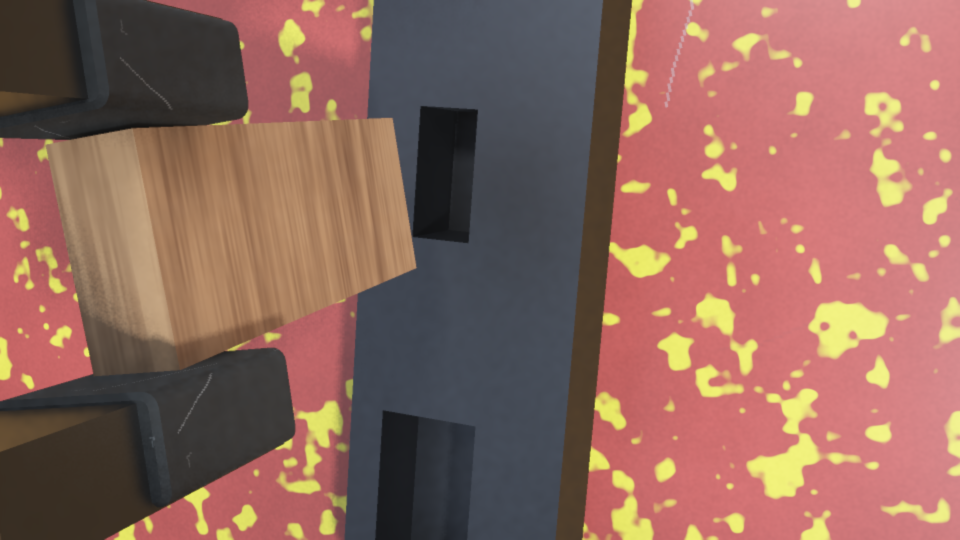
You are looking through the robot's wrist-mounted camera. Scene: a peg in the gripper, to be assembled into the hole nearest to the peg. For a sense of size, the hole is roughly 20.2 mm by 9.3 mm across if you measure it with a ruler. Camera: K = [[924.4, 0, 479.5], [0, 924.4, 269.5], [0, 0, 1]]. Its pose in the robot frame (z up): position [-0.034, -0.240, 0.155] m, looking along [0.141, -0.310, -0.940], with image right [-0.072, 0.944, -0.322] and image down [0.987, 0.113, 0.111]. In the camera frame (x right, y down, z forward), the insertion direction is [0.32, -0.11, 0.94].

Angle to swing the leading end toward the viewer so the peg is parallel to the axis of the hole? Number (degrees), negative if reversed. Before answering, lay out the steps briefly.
Leading end at [373, 197]
30 mm back along its center line: [247, 226]
If it were straight, that would be at [247, 208]
The difference has a component of 1.9 px away from the viewer
At about 8.46 px/mm, that's 1.9 / 8.46 = 0.2 mm
Its back end leans asin(0.2 / 30) = 0° that way
So: 0

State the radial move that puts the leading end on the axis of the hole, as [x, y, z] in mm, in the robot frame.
[-2.9, 1.8, 0.0]

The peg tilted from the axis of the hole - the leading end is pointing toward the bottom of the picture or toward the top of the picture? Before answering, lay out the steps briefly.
Leading end at [373, 197]
30 mm back along its center line: [247, 226]
If it were straight, that would be at [247, 208]
The difference has a component of 17.5 px toward the bottom of the picture
At about 9.82 px/mm, that's 17.5 / 9.82 = 1.8 mm
Its back end leans asin(1.8 / 30) = 3° that way, so its leading end points toward the top of the picture
So: up

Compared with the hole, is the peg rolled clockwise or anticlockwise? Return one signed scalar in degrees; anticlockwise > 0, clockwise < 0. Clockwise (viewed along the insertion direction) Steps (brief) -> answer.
Across its leading end, its midline runs from [361, 123] to [385, 271]
Matched to the hole, that would run from [376, 122] to [371, 271]
So it's rolled about 12° anticlockwise
So: 12

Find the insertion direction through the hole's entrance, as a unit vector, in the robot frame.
[0.00, 0.00, -1.00]

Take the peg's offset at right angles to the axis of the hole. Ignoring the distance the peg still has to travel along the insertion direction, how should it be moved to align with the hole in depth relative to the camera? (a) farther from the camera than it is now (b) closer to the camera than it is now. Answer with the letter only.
b

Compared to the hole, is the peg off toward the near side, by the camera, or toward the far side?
Toward the far side, 2.2 mm.

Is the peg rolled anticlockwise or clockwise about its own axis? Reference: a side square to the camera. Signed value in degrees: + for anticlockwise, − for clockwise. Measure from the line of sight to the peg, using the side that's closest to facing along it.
-4

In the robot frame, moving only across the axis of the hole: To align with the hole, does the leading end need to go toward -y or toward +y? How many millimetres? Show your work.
Move toward the bottom of the picture ≈ -2.6 mm, along [0.99, 0.14, 0.00]
Move away from the viewer ≈ -2.2 mm, along [0.14, -0.99, 0.00]
y: -2.6 × 0.14 + -2.2 × -0.99 = 1.8 mm
So: 1.8 mm +y

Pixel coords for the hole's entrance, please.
[444, 174]

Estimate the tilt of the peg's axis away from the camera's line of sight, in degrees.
26

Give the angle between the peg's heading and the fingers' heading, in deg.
4

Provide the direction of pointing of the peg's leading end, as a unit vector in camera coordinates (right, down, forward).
[0.32, -0.17, 0.93]

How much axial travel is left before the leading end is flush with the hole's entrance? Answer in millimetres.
20.8 mm

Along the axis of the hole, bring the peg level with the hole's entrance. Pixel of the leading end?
[432, 192]
